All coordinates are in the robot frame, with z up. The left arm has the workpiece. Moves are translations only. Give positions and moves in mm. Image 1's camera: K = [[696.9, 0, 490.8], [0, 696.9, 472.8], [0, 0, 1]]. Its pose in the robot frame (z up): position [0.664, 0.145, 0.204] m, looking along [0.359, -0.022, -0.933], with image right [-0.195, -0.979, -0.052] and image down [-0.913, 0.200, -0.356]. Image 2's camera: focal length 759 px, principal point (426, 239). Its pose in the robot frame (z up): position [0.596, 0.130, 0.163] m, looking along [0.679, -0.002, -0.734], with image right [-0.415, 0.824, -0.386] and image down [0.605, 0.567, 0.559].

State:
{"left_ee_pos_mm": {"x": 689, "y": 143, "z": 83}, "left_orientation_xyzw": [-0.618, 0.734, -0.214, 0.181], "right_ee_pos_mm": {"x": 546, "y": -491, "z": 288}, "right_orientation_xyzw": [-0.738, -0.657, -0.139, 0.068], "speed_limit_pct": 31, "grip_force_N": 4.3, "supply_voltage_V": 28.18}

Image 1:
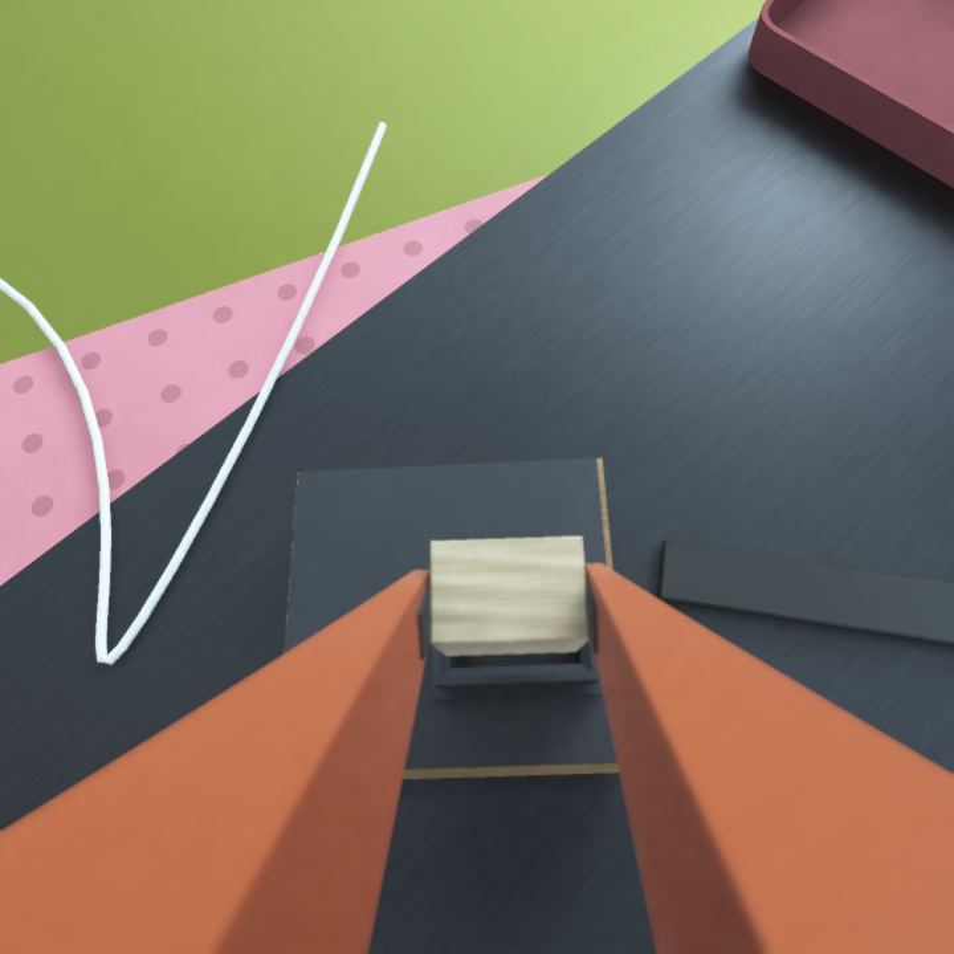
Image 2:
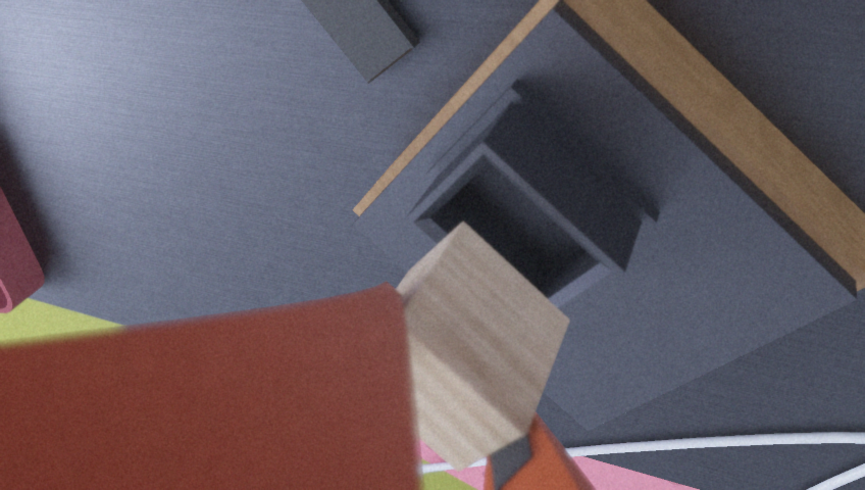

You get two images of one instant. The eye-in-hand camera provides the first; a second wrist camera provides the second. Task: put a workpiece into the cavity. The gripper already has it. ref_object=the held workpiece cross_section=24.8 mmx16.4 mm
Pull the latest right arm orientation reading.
[-0.738, -0.657, -0.139, 0.068]
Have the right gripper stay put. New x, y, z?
{"x": 546, "y": -491, "z": 288}
